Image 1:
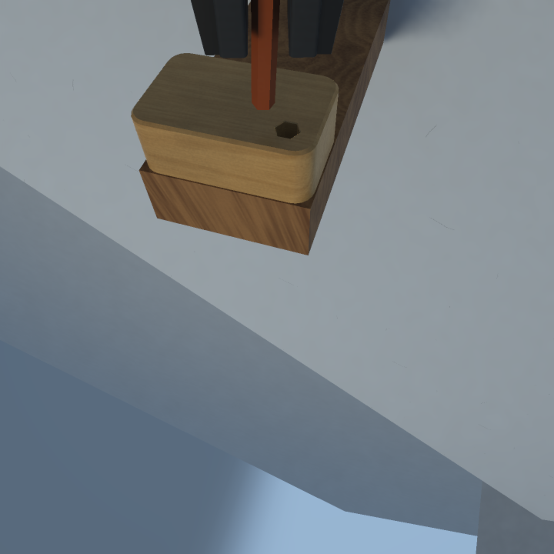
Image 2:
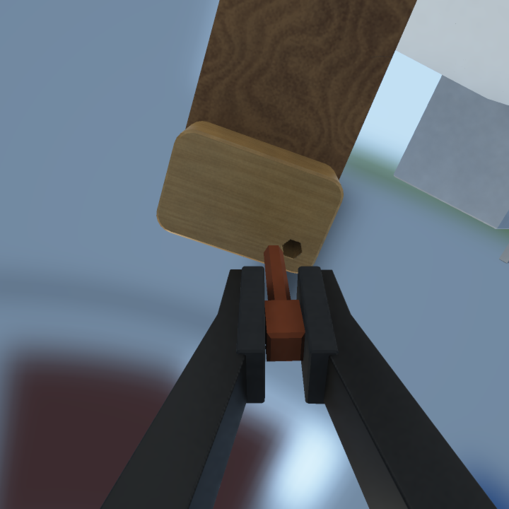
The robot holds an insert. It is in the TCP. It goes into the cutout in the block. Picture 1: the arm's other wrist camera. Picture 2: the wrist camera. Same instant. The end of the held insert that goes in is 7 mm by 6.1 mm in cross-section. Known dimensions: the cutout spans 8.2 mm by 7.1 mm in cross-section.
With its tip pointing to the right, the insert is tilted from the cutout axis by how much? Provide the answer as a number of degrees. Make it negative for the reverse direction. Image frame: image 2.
-4
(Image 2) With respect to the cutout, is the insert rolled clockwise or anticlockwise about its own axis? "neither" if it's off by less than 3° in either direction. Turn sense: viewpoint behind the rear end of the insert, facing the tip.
anticlockwise
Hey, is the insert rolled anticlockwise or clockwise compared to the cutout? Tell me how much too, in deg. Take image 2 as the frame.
anticlockwise, 19°
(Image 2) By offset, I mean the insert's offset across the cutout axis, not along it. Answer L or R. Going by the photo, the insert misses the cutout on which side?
L
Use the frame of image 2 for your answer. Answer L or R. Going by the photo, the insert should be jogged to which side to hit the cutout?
R
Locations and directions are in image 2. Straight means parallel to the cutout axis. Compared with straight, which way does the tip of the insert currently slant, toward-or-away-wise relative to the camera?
Toward the camera
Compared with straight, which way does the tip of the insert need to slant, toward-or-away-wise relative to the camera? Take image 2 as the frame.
Away from the camera
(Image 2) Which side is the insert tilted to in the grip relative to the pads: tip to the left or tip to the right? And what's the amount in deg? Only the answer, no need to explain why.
left, 2°
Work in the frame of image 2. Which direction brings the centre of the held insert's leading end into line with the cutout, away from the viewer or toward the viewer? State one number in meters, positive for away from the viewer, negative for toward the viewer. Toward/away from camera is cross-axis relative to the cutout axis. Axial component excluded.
0.0027
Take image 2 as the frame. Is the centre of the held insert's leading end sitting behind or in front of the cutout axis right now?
in front
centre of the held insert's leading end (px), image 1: (263, 103)
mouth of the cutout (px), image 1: (287, 129)
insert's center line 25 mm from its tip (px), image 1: (264, 25)
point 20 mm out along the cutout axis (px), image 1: (286, 71)
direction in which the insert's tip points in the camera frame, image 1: [-0.04, 0.46, 0.89]
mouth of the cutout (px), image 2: (292, 249)
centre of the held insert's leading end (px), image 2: (273, 252)
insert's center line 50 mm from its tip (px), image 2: (285, 346)
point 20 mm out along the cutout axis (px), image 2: (293, 273)
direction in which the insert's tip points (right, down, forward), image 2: [-0.03, -0.50, 0.87]
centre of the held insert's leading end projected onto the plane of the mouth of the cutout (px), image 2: (273, 243)
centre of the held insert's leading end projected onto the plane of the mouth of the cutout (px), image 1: (264, 125)
